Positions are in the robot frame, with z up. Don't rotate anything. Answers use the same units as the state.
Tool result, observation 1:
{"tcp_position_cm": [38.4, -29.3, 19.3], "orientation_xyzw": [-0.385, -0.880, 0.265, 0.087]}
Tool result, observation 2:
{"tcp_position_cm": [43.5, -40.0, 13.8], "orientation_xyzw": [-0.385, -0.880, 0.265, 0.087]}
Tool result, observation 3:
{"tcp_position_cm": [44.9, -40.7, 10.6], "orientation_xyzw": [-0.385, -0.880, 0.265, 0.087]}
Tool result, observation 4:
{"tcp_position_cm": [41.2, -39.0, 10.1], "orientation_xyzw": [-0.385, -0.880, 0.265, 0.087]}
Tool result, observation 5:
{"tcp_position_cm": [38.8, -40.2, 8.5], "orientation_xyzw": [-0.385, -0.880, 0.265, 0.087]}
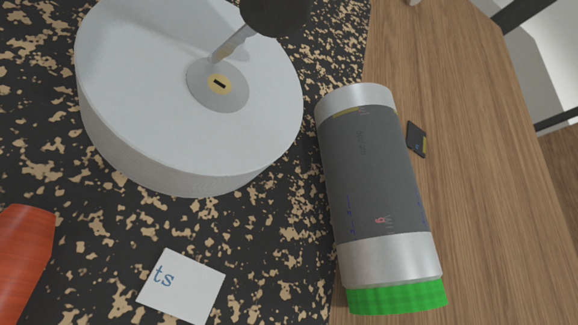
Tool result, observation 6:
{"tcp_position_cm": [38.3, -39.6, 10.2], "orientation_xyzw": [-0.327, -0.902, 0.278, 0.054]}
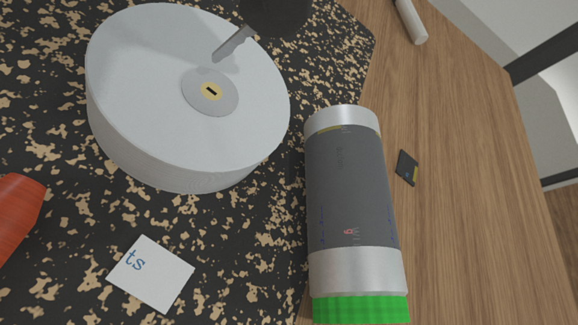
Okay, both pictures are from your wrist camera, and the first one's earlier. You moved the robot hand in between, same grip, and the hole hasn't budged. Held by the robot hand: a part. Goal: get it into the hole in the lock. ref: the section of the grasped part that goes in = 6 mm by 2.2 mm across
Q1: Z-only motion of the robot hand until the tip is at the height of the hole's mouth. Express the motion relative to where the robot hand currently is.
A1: [0.0, 0.0, -1.9]

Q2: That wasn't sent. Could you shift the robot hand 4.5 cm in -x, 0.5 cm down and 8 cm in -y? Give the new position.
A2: [33.8, -47.6, 9.7]
